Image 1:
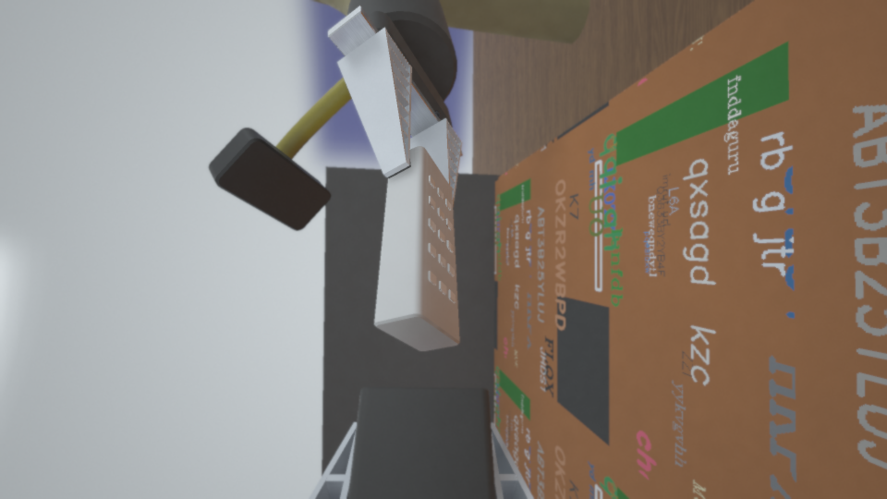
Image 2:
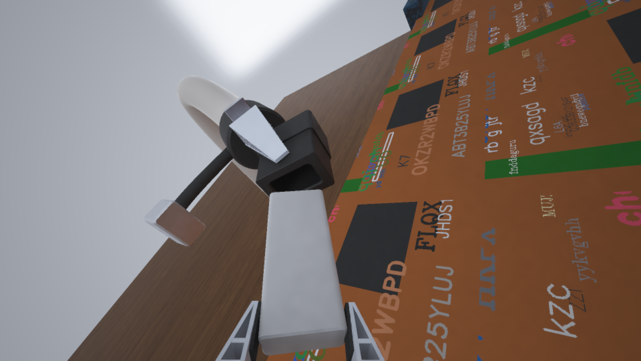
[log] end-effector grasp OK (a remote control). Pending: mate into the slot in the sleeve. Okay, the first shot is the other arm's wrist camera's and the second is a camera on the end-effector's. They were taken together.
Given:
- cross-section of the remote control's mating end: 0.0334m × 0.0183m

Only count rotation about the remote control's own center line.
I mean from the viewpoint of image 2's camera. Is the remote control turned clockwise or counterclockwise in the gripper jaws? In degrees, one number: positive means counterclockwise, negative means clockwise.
3
